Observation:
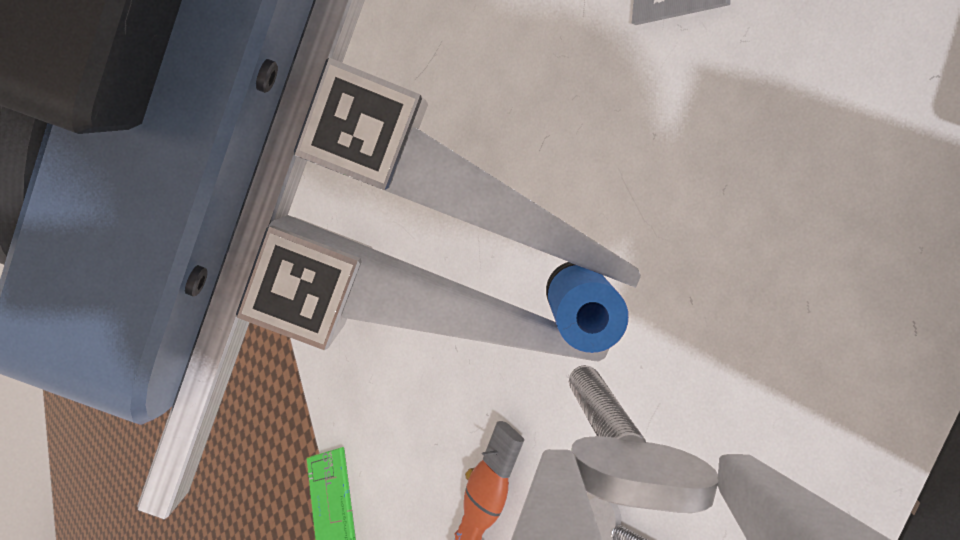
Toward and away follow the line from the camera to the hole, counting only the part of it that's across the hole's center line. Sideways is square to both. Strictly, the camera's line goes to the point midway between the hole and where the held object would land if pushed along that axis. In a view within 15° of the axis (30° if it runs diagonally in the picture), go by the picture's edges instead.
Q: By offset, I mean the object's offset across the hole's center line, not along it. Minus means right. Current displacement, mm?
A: 6 mm
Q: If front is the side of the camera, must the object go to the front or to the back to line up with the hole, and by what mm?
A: To the front, 5 mm.
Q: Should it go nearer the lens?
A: Yes
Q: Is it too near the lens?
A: No
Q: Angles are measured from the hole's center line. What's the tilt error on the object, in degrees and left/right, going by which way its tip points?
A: 3° left
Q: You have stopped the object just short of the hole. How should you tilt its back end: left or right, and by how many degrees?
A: Left, 3°
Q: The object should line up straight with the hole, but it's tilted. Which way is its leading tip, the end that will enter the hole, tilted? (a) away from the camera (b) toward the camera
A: b
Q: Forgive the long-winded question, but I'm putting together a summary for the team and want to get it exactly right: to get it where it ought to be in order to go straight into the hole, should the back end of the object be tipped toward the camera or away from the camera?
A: Toward
